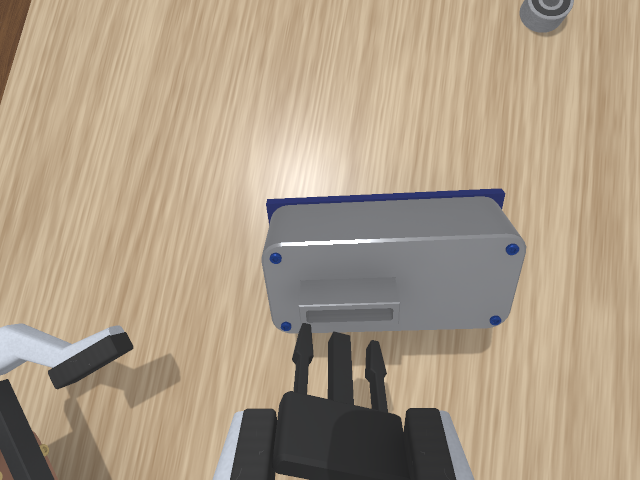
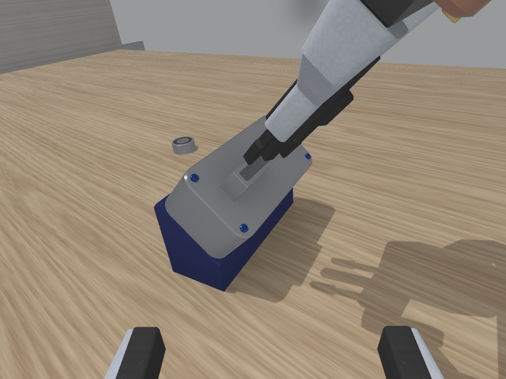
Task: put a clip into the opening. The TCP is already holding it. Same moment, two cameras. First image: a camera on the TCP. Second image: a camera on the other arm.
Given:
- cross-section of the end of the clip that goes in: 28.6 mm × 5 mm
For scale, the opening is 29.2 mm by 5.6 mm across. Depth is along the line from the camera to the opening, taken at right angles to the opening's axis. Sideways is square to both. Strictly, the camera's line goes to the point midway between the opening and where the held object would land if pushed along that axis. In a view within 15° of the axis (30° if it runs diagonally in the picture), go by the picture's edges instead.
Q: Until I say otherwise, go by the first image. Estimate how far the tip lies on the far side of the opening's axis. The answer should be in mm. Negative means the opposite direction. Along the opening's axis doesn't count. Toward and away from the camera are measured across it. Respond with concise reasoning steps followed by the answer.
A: The first image: tip at x=339, y=337, opening at x=349, y=315
The second image: tip at x=265, y=156, opening at x=258, y=163
Let g be the gap along the axis, d the offset away from the first image's camera, and s the offset to the right in the first image
s ≈ -3.6 mm
In the first image it looks 6.7 mm out along the axis: 0.69 g + 0.72 d + 0.01 s = 6.7
In the second image it looks 0.2 mm across the axis (right is positive): 1.0 d + 0.05 s = 0.2
Solving: g = 9.4 mm, d = 0.4 mm
Answer: 0.4

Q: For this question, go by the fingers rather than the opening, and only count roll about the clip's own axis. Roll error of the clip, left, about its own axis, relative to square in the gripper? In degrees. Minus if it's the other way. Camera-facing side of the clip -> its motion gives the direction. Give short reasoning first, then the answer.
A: Across its tip, its midline runs from x=300, y=327 to x=376, y=346
Square in the fingers, that would run from x=298, y=337 to x=379, y=337
So it's rolled about 20° right
Answer: -20

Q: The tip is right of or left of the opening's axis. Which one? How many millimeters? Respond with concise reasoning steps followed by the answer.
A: Tip at x=339, y=337, opening at x=349, y=315
Gap along the axis ≈ 9.3 mm
Pushed straight in, it lands at x=338, y=316
Its miss has a component of 10.7 px left
Scale that way ≈ 2.97 px/mm
Offset = 10.7 / 2.97 = 3.6 mm
Answer: left, 3.6 mm

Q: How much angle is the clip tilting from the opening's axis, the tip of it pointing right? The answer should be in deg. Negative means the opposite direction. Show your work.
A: Tip at x=339, y=337
30 mm back along its center line: x=341, y=425
If it were straight, that would be at x=341, y=425
The difference has a component of 0.0 px right
At about 3.89 px/mm, that's 0.0 / 3.89 = 0.0 mm
Its tail end leans asin(0.0 / 30) = 0° that way
Answer: 0

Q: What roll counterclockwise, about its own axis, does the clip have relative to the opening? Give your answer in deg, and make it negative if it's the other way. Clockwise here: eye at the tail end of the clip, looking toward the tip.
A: -22

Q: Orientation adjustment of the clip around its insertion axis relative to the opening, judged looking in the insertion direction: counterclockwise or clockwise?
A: counterclockwise
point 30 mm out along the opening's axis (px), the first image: x=353, y=392
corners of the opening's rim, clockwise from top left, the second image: x=238, y=173, x=267, y=147, x=275, y=155, x=247, y=181
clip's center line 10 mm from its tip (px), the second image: x=277, y=143
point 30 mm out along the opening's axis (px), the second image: x=295, y=125
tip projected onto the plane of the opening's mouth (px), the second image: x=255, y=167
